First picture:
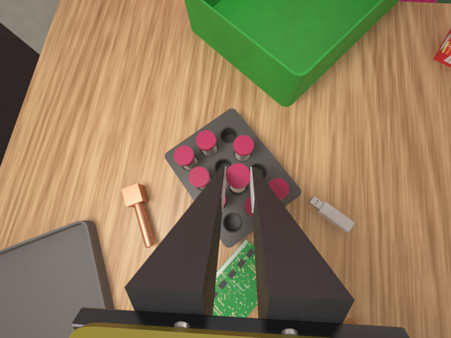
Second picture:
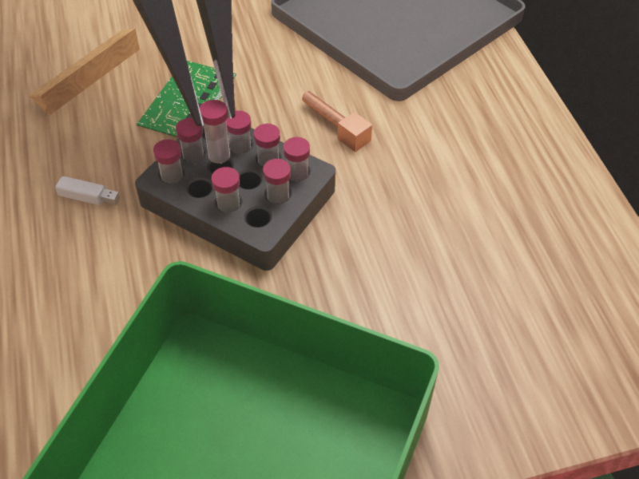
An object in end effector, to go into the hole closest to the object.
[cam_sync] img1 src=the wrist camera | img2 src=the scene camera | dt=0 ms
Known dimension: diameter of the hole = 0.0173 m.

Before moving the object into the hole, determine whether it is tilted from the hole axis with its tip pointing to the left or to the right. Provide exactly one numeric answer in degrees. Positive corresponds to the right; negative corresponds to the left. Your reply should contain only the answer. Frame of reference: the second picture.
0
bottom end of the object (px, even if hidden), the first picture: [237, 184]
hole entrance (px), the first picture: [237, 186]
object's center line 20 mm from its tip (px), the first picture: [237, 181]
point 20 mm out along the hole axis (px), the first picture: [237, 183]
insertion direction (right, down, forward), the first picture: [0.05, 0.21, 0.98]
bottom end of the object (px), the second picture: [219, 156]
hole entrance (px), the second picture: [220, 165]
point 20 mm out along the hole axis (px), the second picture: [218, 146]
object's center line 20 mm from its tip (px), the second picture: [216, 137]
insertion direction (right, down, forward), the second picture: [-0.01, 0.62, 0.79]
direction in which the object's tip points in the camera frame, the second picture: [-0.01, 0.62, 0.79]
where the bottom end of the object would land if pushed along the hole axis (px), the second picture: [220, 166]
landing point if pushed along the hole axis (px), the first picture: [237, 185]
